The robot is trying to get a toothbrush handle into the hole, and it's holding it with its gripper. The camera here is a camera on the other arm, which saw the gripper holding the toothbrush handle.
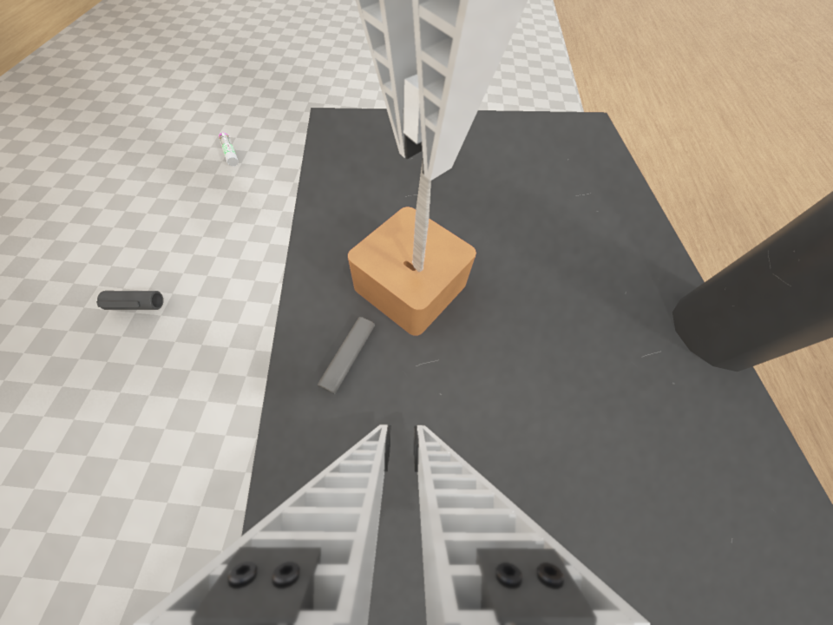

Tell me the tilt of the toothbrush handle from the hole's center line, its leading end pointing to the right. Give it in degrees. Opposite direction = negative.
0

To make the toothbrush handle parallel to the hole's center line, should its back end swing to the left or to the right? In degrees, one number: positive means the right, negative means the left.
0

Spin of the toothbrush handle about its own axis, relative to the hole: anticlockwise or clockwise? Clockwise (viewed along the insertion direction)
Clockwise

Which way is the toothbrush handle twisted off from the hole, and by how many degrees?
Clockwise, 11°

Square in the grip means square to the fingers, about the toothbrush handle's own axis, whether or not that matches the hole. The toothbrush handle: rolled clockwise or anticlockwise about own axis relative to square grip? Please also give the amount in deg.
0°

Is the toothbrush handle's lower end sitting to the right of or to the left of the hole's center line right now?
Right

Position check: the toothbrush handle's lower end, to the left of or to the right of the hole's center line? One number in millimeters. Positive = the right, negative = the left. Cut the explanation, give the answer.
5

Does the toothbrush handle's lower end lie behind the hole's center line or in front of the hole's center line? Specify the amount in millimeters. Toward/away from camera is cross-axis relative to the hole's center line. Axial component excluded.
7 mm in front

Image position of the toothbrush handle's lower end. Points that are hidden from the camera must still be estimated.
(417, 269)

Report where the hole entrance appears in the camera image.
(409, 265)

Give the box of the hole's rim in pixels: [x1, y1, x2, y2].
[403, 260, 416, 270]

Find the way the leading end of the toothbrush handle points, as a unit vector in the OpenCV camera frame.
[-0.05, 0.49, 0.87]

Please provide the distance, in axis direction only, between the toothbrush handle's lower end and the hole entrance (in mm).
7

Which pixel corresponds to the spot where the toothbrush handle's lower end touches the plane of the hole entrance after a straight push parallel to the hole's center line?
(416, 274)

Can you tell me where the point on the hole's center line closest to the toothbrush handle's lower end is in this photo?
(410, 260)

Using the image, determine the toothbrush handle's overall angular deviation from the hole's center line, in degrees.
0
